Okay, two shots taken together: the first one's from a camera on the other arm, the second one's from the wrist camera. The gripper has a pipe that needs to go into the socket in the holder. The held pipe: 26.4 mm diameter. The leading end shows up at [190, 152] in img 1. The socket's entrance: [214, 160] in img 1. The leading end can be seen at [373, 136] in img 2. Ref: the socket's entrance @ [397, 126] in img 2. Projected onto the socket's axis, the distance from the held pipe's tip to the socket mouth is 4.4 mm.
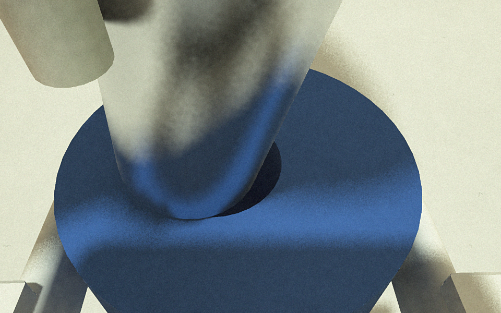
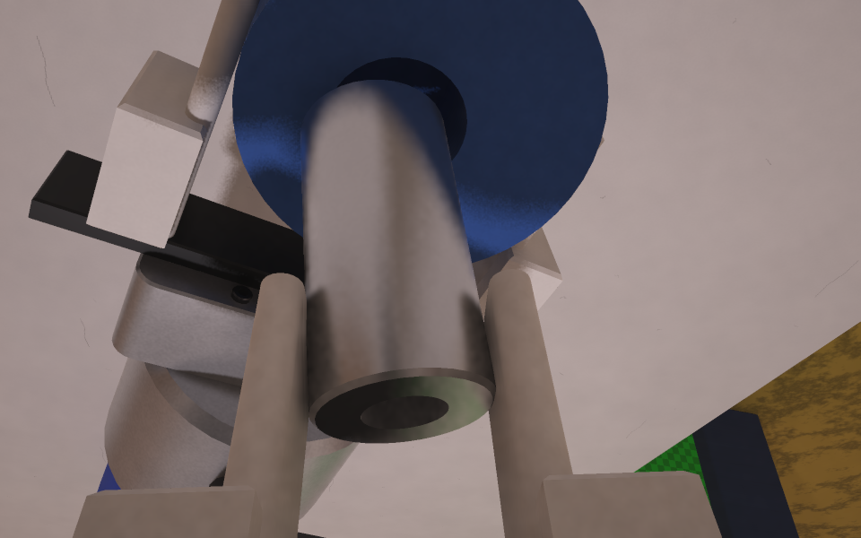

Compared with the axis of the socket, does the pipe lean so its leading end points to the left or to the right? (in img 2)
Left
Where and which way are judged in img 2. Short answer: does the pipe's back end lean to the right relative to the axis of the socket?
Yes
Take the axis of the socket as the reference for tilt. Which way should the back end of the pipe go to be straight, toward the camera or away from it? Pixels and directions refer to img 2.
Toward the camera, by 16.5°.
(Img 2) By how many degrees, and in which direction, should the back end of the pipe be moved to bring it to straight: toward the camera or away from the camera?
16.5°, toward the camera
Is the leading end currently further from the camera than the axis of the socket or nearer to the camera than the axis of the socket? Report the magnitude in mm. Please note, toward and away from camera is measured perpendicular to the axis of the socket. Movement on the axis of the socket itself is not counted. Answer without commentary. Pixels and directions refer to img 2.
0 mm
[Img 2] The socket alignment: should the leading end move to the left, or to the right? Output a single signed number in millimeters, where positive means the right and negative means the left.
5
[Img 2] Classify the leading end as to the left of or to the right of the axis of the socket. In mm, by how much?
5 mm left
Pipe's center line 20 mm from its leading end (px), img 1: [199, 83]
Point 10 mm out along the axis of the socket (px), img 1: [211, 123]
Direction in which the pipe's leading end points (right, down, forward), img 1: [-0.20, 0.48, 0.85]
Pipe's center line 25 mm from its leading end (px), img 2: [386, 247]
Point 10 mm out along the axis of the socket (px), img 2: [399, 153]
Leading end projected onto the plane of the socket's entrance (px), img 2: [372, 125]
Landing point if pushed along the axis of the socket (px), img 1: [192, 167]
